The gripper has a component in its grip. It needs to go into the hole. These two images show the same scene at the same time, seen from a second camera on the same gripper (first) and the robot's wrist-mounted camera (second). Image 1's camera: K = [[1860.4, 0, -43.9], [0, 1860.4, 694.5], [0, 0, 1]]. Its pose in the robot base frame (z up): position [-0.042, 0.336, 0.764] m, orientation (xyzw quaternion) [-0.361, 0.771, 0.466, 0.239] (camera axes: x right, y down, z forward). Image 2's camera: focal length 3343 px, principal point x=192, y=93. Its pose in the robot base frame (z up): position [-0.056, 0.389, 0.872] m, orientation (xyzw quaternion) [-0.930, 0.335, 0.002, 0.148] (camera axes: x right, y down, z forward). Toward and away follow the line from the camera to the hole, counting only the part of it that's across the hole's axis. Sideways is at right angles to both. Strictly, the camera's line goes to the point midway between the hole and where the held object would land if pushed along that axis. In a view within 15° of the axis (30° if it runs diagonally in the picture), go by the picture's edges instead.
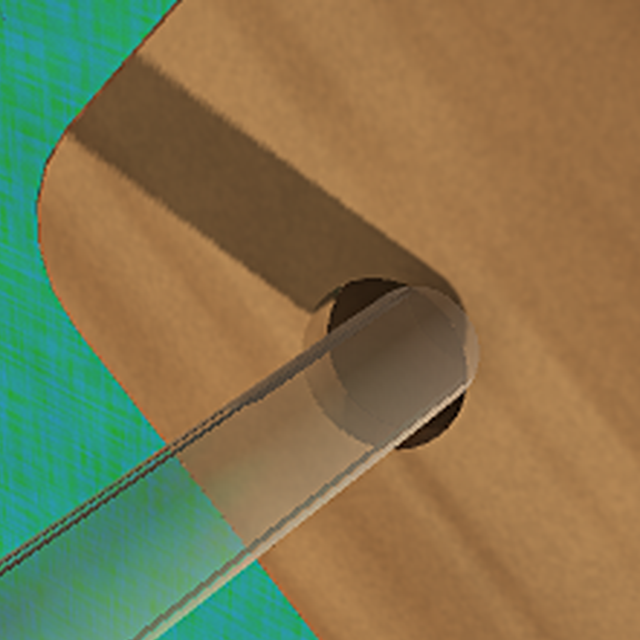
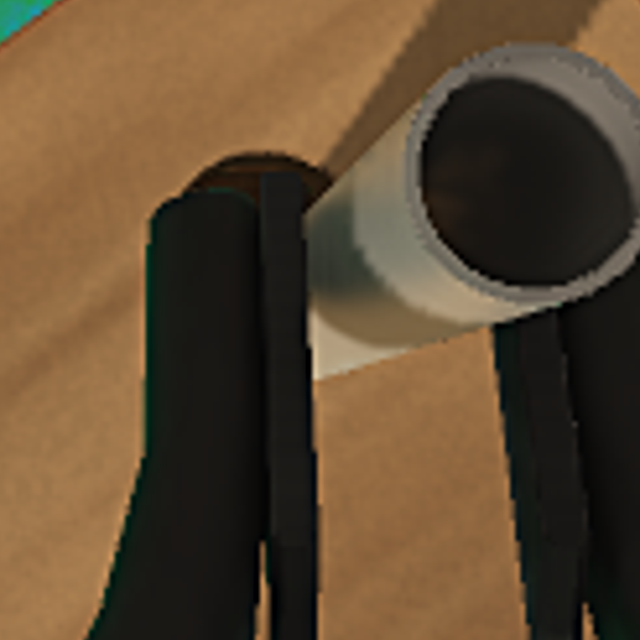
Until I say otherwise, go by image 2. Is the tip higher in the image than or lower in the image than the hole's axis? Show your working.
Tip at x=304, y=310, hole at x=267, y=249
Gap along the axis ≈ 1.7 mm
Pushed straight in, it lands at x=303, y=311
Its miss has a component of 62.0 px down in the image
Scale that way ≈ 16.19 px/mm
Offset = 62.0 / 16.19 = 3.8 mm
So: lower

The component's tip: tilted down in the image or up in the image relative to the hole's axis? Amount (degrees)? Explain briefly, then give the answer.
Tip at x=304, y=310
50 mm back along its center line: x=387, y=261
If it were straight, that would be at x=382, y=279
The difference has a component of 17.7 px up in the image
At about 21.56 px/mm, that's 17.7 / 21.56 = 0.8 mm
Its back end leans asin(0.8 / 50) = 1° that way, so its tip points down in the image
So: down, 1 deg

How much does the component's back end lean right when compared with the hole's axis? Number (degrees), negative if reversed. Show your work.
Tip at x=304, y=310
50 mm back along its center line: x=387, y=261
If it were straight, that would be at x=382, y=279
The difference has a component of 5.1 px right
At about 21.49 px/mm, that's 5.1 / 21.49 = 0.2 mm
Its back end leans asin(0.2 / 50) = 0° that way
So: 0
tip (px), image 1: x=420, y=346
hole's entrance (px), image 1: x=382, y=365
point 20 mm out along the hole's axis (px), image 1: x=238, y=477
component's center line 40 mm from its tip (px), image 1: x=81, y=598
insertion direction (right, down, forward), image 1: [0.61, -0.47, 0.64]
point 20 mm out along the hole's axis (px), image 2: x=288, y=232
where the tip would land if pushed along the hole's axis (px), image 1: x=431, y=338
